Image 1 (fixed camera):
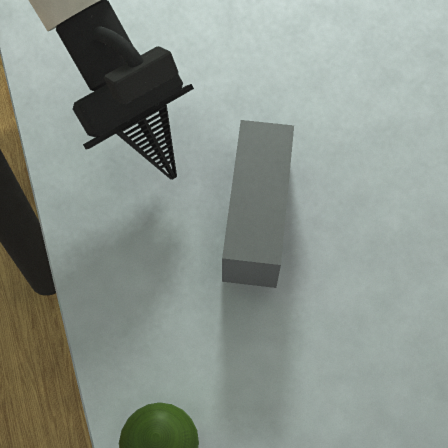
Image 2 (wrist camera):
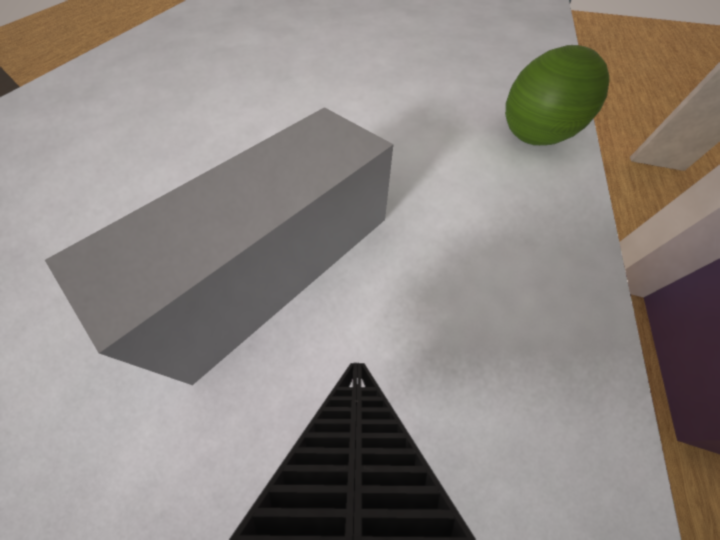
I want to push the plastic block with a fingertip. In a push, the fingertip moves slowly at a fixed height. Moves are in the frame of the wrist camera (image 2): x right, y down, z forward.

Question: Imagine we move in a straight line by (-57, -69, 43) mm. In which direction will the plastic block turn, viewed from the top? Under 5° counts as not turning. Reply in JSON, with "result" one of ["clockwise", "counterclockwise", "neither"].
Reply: {"result": "neither"}

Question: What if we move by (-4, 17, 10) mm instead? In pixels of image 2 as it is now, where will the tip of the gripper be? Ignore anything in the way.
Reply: (348, 398)
